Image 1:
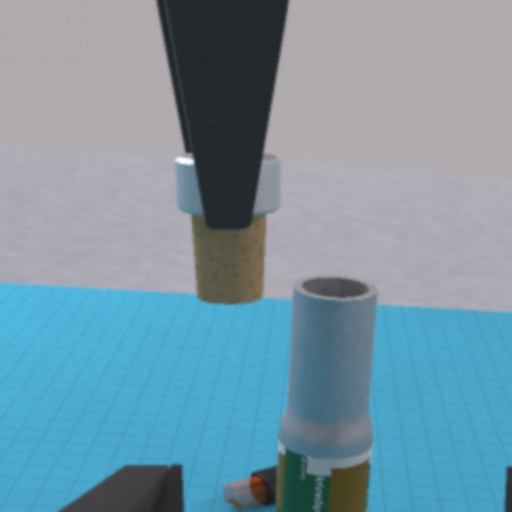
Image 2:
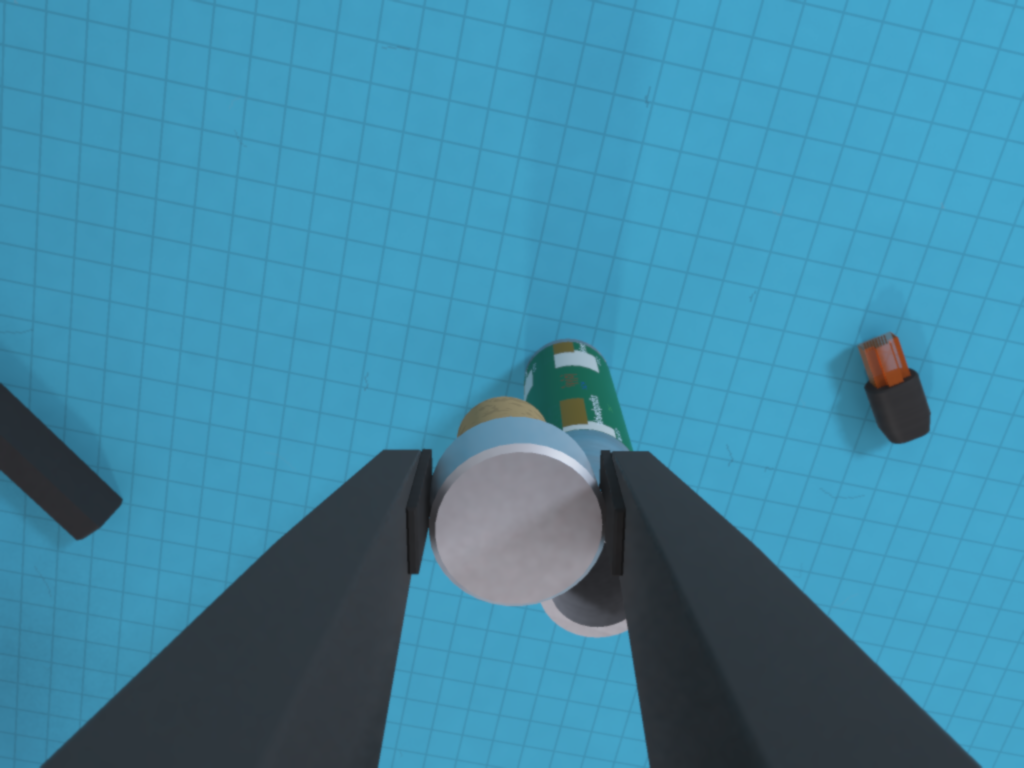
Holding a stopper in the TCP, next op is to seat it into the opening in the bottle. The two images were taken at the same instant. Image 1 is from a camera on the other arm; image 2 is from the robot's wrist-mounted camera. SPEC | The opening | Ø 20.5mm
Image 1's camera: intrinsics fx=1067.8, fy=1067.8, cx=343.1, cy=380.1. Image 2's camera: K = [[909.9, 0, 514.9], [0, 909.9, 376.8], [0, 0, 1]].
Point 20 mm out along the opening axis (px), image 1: [339, 221]
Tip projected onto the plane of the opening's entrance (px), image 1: [229, 309]
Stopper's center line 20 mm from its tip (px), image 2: [510, 482]
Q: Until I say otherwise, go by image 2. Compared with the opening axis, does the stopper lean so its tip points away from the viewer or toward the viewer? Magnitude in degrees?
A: 1° away
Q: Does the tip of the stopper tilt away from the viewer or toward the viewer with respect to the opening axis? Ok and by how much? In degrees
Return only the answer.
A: 1° away
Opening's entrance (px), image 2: [598, 585]
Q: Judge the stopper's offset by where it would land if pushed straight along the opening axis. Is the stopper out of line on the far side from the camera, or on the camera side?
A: On the camera side, 35.7 mm.
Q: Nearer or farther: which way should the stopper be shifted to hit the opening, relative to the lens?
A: Farther
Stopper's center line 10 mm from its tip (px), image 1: [229, 260]
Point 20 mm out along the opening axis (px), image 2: [607, 642]
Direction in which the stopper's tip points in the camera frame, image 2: [-0.08, -0.29, 0.95]
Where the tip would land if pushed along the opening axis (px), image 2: [503, 433]
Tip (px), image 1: [230, 296]
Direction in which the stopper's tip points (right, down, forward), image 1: [-0.02, 0.95, 0.30]
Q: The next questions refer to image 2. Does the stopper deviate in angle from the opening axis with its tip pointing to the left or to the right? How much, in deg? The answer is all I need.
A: 5° left
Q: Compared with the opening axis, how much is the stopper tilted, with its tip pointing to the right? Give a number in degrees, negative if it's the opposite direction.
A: -5
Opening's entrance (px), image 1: [335, 287]
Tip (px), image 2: [503, 440]
